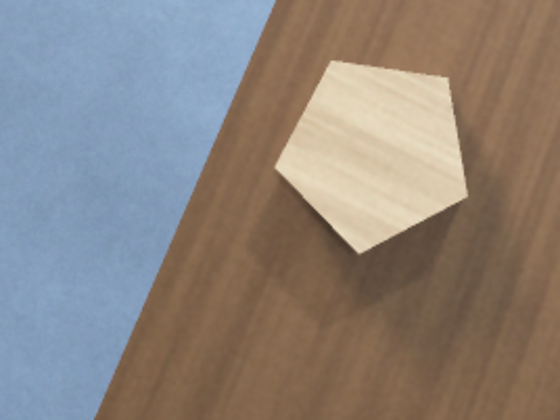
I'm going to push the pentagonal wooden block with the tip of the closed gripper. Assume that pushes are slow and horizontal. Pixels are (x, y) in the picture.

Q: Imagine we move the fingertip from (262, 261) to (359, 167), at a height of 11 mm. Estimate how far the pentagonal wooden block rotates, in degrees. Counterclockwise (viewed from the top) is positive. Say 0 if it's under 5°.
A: 0
